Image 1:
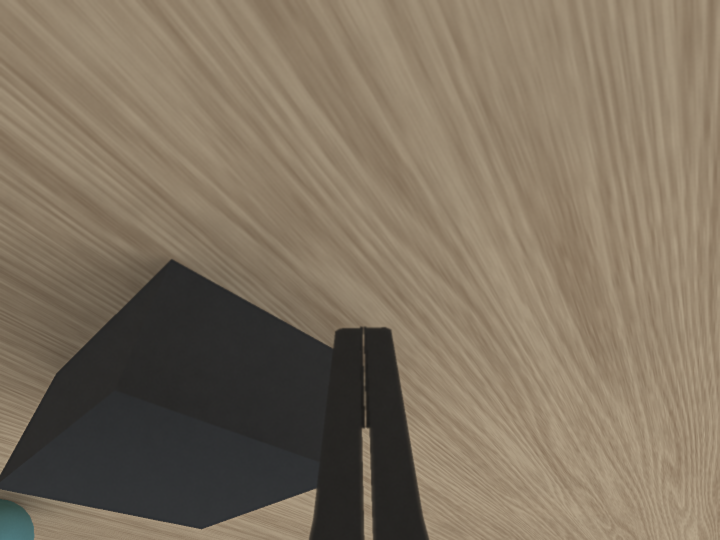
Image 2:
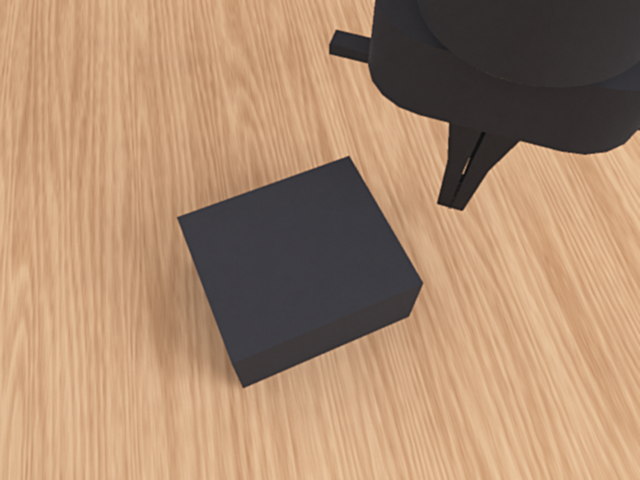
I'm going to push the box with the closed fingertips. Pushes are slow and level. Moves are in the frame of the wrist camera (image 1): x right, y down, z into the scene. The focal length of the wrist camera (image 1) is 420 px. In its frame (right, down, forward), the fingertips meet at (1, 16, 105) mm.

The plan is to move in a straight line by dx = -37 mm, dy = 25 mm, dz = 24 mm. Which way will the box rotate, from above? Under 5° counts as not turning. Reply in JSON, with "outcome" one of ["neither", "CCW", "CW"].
{"outcome": "neither"}

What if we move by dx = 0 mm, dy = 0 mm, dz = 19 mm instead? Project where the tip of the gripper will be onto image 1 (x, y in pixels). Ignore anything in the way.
(362, 323)

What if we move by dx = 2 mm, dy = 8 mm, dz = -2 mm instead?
(370, 368)

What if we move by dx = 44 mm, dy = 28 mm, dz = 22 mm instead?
(508, 415)
